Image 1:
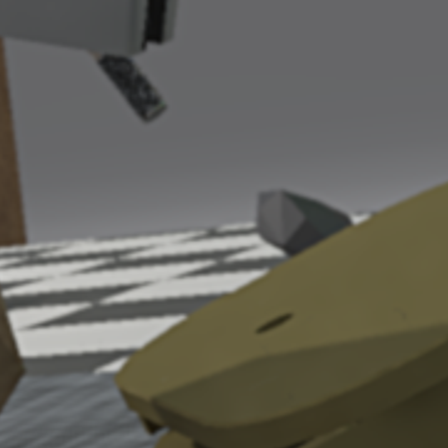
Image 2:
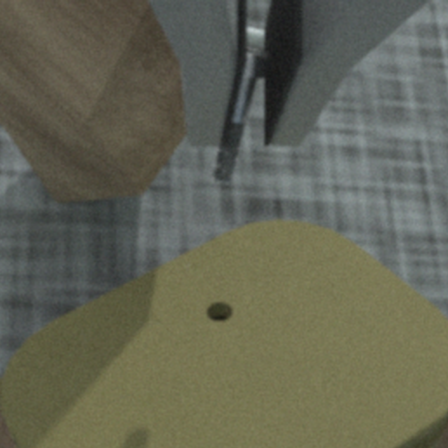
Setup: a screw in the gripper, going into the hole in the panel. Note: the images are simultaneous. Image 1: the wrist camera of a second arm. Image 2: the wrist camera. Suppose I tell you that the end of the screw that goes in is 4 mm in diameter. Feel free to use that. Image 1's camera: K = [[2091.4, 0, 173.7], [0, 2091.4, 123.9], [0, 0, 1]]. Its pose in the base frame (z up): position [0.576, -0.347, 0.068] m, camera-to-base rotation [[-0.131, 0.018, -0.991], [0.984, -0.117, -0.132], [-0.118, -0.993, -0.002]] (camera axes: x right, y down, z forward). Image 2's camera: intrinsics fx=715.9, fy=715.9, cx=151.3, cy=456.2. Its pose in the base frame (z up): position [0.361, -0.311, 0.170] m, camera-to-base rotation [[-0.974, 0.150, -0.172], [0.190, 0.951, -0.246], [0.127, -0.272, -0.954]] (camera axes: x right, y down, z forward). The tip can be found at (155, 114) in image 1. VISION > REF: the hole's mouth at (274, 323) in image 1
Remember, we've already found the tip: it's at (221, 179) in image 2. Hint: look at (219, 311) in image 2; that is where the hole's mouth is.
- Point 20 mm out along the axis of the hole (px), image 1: (203, 179)
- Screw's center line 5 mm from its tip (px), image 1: (131, 83)
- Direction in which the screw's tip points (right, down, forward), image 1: [0.59, 0.77, -0.24]
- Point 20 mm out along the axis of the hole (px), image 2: (220, 232)
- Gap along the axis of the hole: 29.8 mm
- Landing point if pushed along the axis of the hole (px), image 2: (219, 305)
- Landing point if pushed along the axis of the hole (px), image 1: (261, 328)

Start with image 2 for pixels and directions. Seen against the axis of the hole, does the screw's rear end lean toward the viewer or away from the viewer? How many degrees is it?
Away, 18 degrees

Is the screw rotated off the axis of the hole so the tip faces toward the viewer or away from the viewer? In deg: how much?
Toward, 18 degrees

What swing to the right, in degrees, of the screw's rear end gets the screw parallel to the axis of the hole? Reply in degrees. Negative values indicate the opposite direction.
-12

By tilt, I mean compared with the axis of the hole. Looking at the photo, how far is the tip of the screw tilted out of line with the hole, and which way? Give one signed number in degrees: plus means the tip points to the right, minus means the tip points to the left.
-12°
